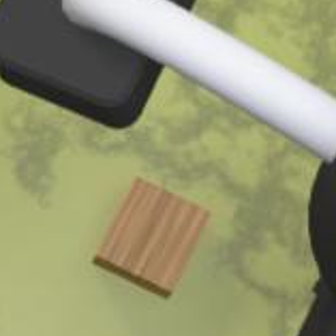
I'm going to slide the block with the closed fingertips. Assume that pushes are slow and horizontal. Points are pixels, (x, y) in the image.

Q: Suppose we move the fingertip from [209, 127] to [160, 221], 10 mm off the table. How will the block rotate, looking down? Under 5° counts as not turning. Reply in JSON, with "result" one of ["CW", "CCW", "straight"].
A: {"result": "straight"}
